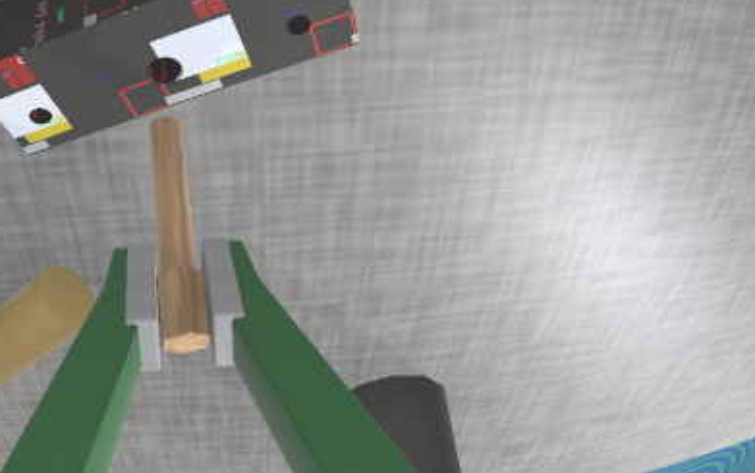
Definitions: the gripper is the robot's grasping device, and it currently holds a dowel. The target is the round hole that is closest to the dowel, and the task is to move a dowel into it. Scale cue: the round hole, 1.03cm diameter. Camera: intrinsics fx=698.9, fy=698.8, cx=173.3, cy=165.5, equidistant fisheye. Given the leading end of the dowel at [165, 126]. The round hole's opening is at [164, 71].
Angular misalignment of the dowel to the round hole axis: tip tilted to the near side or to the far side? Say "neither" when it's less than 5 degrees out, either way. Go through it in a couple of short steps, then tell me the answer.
If it were straight, the dowel would be seen about 47° from end-on
It's seen about 50° from end-on
Its tail end leans 50 - 47 = 3° to the far side, so its tip points to the near side
=> neither
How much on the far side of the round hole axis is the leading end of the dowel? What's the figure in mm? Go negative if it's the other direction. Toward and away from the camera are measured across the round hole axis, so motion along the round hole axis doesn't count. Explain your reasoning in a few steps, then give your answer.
Tip at [165, 126], round hole at [164, 71]
Gap along the axis ≈ 11.0 mm
Pushed straight in, it lands at [162, 100]
Its miss has a component of 28.6 px to the far side
Scale that way ≈ 2.39 px/mm
Offset = 28.6 / 2.39 = 12.0 mm
=> 12.0
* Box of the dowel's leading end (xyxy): [149, 116, 180, 136]
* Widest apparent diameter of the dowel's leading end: 31 px
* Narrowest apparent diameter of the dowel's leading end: 20 px
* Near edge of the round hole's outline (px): [163, 58]
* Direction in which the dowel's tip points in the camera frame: [-0.08, -0.80, 0.59]
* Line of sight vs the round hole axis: 42 degrees
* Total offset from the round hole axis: 12.1 mm
